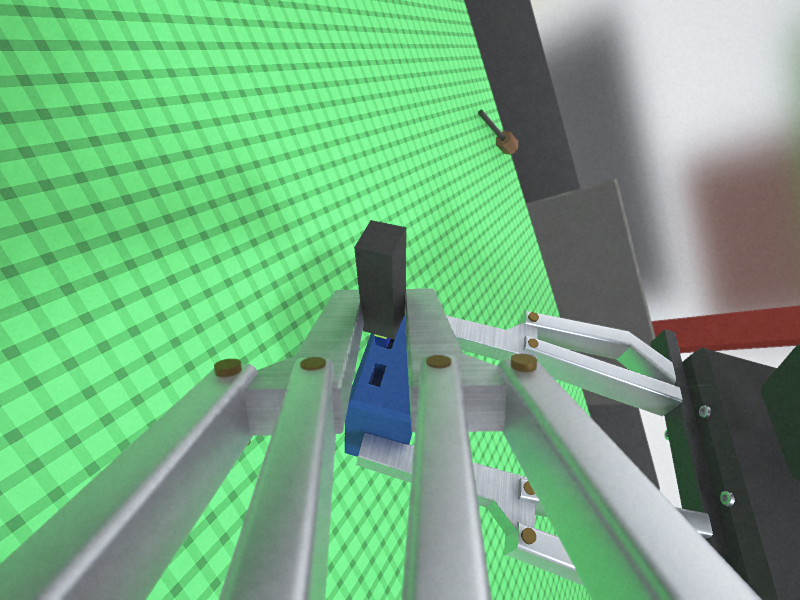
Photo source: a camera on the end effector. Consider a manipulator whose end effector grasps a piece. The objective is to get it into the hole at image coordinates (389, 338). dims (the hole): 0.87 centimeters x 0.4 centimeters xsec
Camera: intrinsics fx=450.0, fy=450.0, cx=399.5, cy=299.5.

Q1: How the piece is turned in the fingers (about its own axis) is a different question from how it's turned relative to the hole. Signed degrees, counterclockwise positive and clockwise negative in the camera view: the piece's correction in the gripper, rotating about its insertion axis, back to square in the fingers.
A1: 19.3°

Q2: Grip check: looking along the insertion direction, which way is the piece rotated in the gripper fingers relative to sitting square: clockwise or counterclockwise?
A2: Clockwise

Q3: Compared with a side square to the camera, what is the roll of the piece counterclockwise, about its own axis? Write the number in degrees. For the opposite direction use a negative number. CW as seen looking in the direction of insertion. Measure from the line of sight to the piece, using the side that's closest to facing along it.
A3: -21.9
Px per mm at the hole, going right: 2.7
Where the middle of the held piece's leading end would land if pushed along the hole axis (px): (381, 368)
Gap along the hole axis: 19.2 mm

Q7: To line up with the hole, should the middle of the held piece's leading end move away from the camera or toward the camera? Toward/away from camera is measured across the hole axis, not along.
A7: Away

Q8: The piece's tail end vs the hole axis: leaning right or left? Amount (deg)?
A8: Left, 6.1 deg
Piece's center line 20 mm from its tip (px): (383, 293)
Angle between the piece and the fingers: 59.3 deg
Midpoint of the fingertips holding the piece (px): (384, 303)

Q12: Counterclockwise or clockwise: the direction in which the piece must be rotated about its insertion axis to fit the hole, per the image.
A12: counterclockwise

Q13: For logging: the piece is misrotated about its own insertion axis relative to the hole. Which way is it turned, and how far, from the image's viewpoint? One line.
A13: clockwise 4.8 degrees
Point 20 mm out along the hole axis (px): (393, 303)
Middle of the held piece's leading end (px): (385, 336)
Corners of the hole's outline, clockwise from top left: (386, 328), (397, 330), (391, 349), (380, 346)
